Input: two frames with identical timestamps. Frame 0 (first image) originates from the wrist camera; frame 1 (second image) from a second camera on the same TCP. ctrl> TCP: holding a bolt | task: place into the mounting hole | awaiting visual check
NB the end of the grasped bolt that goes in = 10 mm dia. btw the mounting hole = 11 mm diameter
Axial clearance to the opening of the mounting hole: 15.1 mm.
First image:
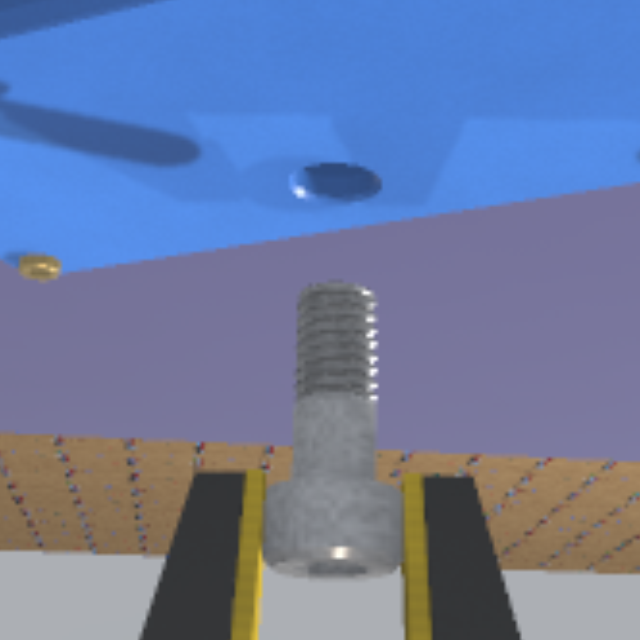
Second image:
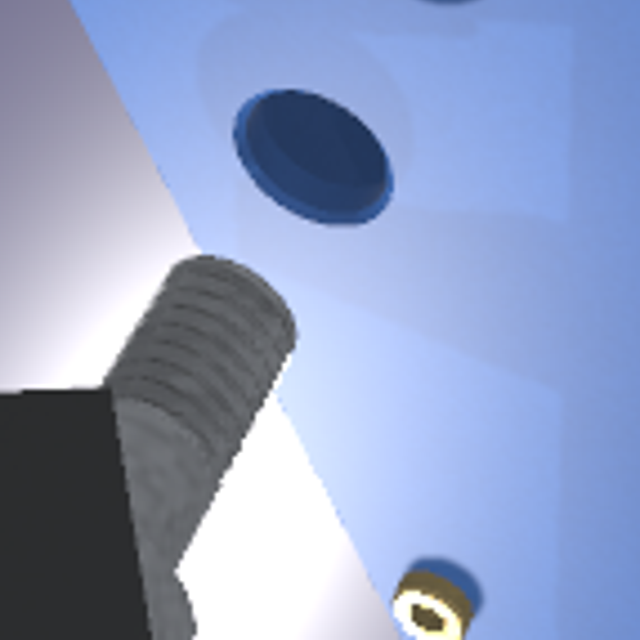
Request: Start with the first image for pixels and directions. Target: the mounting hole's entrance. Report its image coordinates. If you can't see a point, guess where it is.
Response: (335, 184)

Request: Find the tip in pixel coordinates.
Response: (336, 295)

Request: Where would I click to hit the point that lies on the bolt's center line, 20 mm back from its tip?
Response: (334, 465)

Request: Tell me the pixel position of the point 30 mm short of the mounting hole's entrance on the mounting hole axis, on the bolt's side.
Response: (330, 420)

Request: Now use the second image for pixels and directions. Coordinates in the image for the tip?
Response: (232, 309)

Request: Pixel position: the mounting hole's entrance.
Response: (312, 158)

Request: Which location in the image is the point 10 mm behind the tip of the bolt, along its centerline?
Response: (169, 418)

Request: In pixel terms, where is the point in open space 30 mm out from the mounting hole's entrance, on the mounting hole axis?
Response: (132, 470)

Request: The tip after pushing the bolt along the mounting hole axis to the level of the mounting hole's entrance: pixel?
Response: (315, 163)

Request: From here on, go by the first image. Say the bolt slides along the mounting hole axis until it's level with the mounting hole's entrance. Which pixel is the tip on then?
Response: (338, 183)

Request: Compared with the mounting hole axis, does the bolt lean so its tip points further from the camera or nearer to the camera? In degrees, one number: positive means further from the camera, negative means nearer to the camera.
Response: 0

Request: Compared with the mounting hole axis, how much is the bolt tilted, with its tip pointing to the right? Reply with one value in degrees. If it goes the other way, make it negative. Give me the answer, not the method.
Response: 0

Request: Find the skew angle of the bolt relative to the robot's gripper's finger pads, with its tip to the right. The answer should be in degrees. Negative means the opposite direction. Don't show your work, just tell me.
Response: 0

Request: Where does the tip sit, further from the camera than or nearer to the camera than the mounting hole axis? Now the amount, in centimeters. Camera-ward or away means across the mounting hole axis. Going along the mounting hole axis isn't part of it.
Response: 0.0 cm
